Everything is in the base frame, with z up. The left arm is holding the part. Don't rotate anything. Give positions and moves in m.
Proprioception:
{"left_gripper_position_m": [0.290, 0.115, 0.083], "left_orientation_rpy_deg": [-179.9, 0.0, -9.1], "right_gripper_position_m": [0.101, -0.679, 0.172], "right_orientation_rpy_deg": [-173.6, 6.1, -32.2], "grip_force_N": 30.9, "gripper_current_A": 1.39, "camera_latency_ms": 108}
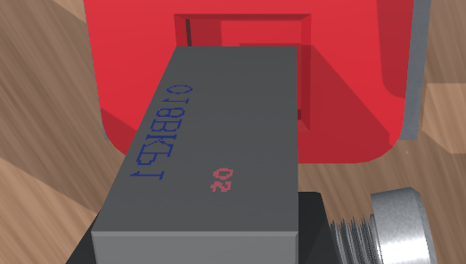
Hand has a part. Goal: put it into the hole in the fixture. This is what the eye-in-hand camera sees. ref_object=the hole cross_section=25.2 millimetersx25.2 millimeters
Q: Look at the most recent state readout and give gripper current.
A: 1.39 A

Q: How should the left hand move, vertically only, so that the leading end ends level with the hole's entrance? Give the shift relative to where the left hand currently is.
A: [0.000, 0.000, -0.010]
